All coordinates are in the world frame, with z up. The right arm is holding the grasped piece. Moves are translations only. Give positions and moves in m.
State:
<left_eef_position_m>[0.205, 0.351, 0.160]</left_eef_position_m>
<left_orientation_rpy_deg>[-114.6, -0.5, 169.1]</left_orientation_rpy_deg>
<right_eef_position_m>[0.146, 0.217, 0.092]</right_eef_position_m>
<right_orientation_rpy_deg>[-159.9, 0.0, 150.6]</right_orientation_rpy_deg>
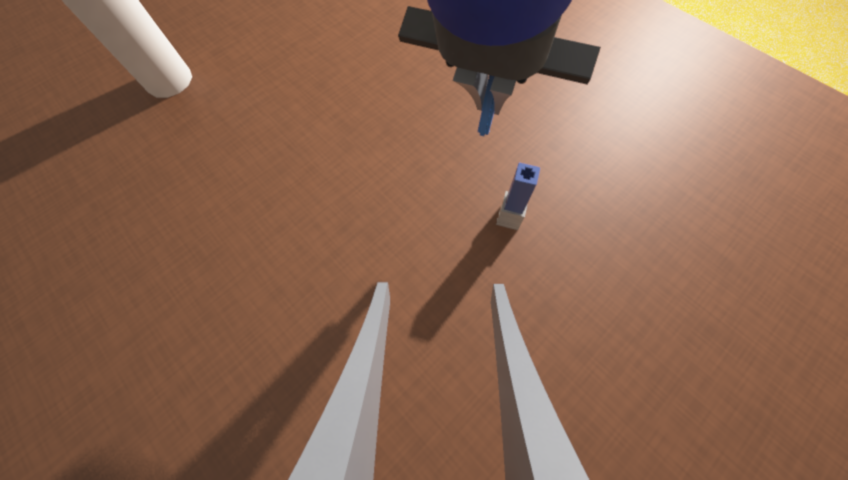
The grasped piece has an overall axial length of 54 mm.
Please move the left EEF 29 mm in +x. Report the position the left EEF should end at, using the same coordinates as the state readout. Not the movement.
[0.234, 0.351, 0.160]
